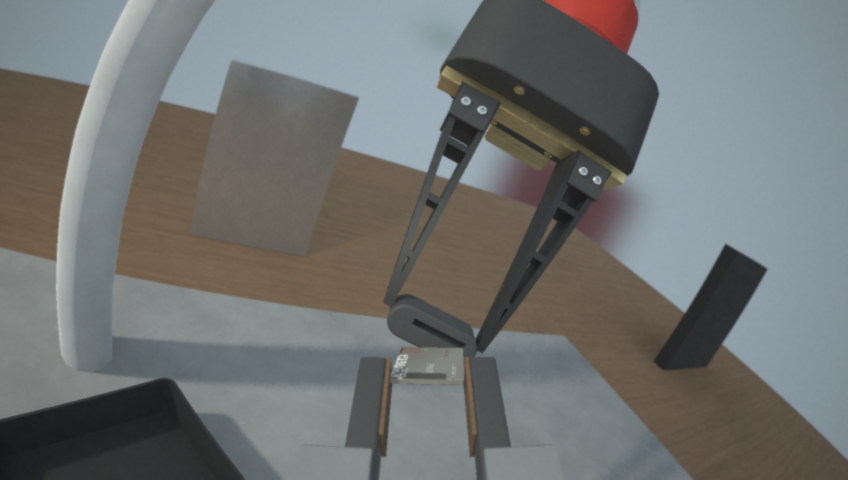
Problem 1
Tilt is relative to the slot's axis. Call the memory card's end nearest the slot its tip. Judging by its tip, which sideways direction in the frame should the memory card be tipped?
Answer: Left

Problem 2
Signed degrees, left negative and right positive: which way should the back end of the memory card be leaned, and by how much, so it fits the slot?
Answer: +3°

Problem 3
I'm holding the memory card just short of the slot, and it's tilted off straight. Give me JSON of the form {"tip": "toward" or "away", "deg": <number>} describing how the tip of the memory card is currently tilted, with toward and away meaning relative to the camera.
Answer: {"tip": "away", "deg": 5}

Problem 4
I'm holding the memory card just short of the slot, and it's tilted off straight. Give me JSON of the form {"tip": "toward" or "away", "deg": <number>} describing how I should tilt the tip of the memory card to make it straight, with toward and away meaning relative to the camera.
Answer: {"tip": "toward", "deg": 5}

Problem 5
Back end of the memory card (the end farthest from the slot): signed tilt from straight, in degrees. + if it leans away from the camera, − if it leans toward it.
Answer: -5°

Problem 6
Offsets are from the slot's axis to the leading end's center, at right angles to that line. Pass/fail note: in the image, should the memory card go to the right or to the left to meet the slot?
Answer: To the right

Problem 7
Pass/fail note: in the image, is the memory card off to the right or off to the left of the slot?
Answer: Off to the left

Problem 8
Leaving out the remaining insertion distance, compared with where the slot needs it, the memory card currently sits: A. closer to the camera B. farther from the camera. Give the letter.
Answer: B

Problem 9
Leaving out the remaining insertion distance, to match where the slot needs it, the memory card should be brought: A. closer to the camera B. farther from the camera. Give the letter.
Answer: A

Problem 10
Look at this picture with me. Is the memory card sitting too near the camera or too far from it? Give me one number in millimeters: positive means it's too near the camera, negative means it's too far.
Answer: -1.6 mm

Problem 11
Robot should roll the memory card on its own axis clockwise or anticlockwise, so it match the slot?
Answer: clockwise

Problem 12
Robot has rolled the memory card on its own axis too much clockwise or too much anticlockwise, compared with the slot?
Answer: anticlockwise

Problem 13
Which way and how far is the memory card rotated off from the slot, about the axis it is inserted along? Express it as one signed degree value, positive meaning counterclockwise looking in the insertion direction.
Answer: +29°
